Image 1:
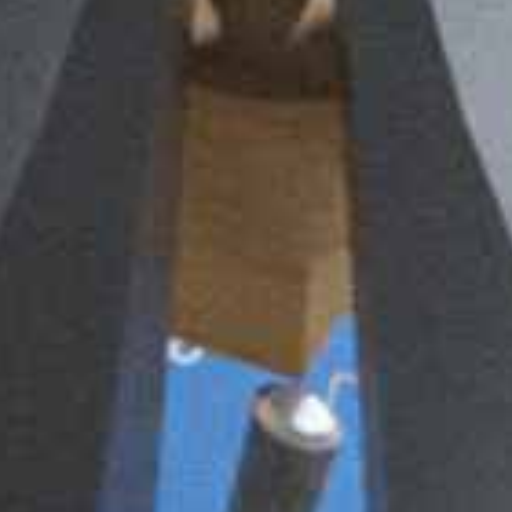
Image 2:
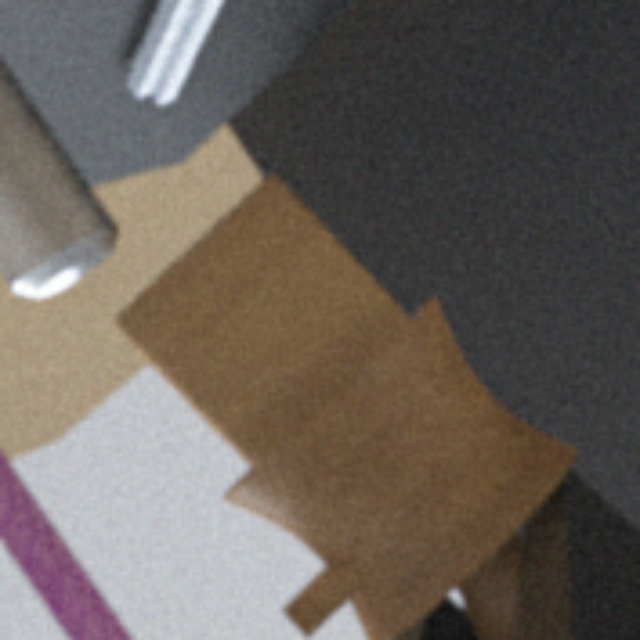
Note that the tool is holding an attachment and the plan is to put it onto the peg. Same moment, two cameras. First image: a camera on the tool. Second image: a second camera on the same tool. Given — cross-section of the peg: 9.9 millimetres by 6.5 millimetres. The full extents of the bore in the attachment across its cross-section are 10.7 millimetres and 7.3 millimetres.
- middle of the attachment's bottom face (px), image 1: (250,309)
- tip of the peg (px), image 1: (299,409)
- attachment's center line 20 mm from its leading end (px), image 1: (253,160)
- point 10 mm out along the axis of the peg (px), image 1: (315,352)
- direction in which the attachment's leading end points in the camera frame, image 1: [-0.03, 0.85, 0.53]
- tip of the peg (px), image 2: (76,272)
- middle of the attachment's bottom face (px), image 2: (191,254)
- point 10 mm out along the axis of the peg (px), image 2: (147,376)
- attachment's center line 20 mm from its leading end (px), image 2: (355,424)
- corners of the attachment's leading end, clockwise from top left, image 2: (111,319), (273,169), (263,196), (116,332)
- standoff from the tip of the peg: 2.4 mm
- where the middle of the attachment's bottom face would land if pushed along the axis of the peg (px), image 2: (175,231)
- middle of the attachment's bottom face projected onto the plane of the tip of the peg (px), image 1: (246,322)
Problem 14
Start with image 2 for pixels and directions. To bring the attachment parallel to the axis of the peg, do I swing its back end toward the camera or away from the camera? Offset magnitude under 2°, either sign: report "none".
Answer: toward
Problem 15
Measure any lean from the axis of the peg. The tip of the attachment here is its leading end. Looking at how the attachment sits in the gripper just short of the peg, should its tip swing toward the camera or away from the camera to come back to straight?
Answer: Its tip should swing 7° away from the camera.
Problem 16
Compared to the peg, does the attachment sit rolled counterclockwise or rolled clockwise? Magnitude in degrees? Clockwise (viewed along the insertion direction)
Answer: 6° counterclockwise
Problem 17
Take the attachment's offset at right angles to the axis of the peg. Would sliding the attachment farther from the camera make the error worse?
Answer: Yes
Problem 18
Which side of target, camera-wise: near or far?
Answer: Far.
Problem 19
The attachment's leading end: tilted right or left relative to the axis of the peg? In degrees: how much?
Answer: 10° left
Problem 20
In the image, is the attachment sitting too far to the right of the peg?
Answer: Yes
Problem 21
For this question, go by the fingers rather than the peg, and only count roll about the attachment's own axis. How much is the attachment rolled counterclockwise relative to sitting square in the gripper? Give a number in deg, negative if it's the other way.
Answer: -24
